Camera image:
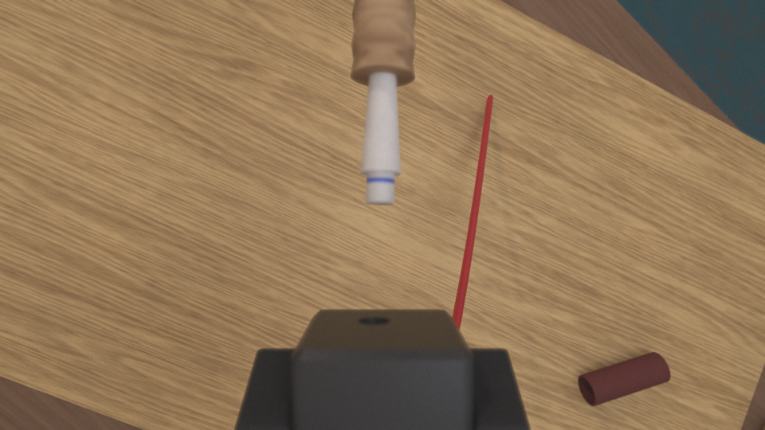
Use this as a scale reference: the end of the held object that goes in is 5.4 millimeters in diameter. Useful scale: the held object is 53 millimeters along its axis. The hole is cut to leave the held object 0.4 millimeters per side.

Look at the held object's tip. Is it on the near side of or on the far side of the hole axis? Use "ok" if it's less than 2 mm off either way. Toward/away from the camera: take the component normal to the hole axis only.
ok

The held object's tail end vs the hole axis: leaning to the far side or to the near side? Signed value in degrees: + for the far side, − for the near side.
7

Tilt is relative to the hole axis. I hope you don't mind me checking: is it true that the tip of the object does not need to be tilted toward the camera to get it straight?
Yes

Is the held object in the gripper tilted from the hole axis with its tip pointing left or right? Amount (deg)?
Left, 1°

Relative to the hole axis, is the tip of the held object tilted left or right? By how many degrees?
Left, 1°
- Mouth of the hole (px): (374, 320)
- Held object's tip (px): (380, 203)
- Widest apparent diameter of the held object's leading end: 28 px
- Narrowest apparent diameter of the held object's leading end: 3 px
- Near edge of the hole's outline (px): (374, 324)
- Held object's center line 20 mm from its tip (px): (382, 101)
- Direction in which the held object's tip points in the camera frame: [-0.02, 1.00, -0.09]
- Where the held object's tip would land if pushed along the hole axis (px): (380, 320)
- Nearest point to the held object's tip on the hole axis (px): (374, 203)
